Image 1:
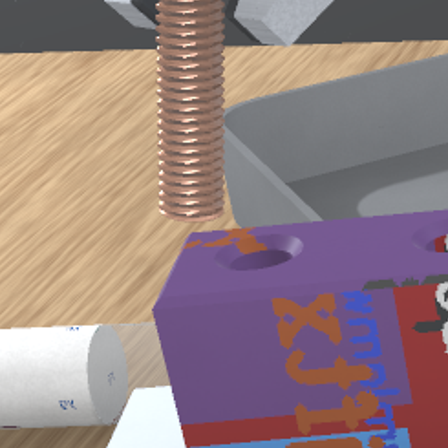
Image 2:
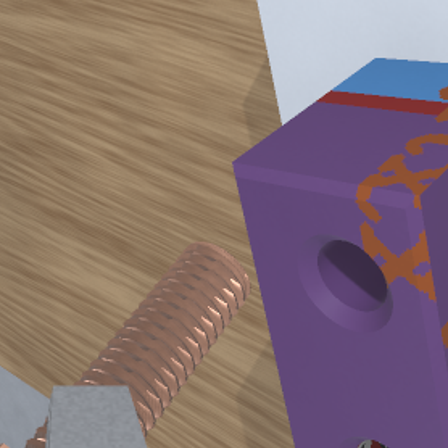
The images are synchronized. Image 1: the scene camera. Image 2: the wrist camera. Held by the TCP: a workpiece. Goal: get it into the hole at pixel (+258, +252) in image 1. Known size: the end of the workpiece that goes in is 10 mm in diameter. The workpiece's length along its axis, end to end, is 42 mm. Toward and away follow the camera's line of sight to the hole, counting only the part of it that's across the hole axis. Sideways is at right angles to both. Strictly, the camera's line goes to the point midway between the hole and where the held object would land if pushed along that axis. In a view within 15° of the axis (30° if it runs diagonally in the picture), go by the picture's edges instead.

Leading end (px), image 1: [191, 212]
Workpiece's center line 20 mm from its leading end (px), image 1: [190, 84]
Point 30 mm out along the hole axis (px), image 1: [220, 71]
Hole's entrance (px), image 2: [343, 283]
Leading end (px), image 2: [218, 269]
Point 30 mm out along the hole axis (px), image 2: [193, 430]
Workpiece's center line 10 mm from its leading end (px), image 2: [174, 327]
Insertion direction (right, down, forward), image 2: [0.66, -0.36, 0.66]
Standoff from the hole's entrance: 0.012 m
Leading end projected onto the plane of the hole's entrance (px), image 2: [272, 225]
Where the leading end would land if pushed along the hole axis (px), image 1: [207, 280]
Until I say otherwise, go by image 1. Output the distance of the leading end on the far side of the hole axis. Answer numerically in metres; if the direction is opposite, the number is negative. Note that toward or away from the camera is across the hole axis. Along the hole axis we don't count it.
-0.008
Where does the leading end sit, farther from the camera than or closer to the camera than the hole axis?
Closer
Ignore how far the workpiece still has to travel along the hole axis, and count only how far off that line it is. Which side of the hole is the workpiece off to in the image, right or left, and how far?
Left, 9 mm
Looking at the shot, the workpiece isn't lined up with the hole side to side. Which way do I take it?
Right
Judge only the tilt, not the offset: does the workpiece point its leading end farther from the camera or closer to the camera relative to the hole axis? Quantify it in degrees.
0.6 deg closer
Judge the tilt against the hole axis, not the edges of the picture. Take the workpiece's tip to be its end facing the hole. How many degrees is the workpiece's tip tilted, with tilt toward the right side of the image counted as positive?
-11.4°
